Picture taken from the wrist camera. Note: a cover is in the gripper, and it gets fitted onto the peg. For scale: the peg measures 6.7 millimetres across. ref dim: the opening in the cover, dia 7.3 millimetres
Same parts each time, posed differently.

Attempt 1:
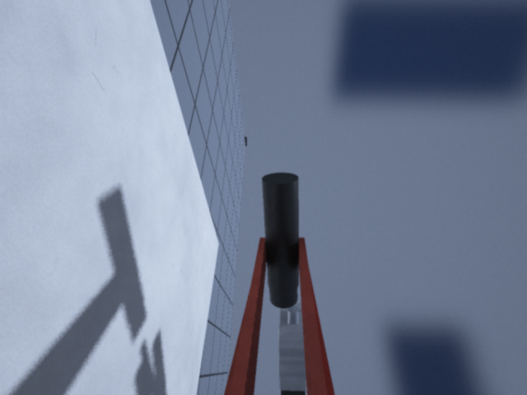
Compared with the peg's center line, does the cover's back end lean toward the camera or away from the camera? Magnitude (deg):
Away, 1 degree
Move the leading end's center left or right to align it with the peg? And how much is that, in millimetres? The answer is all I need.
Right, 5.6 mm
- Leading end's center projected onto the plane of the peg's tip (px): (283, 309)

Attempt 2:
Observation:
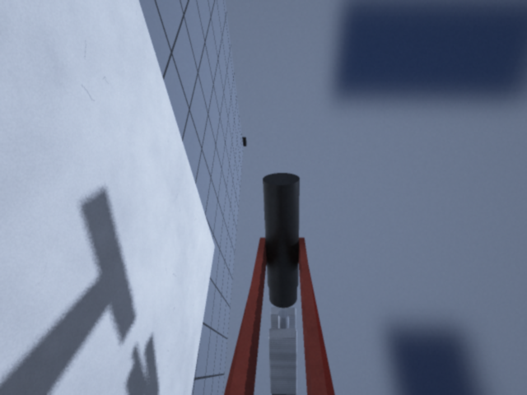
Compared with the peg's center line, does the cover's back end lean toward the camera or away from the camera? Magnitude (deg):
0 degrees
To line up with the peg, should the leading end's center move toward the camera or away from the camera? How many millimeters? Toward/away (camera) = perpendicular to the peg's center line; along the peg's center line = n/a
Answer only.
Toward, 0.2 mm
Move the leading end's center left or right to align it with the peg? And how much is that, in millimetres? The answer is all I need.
0.0 mm
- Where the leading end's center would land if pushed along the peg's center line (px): (283, 313)

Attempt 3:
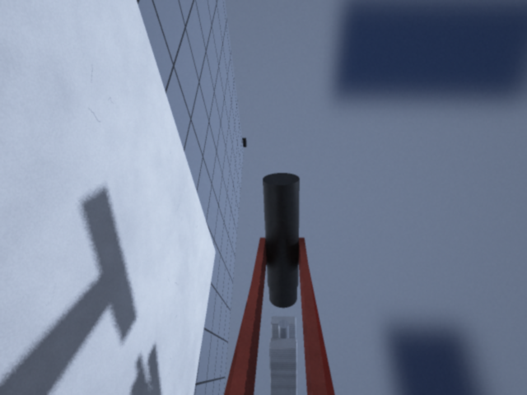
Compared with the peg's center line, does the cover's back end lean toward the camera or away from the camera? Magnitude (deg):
0 degrees
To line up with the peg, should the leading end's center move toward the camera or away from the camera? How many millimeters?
0.0 mm
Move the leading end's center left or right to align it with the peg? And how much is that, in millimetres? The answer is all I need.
0.0 mm
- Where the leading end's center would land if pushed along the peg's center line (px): (283, 323)
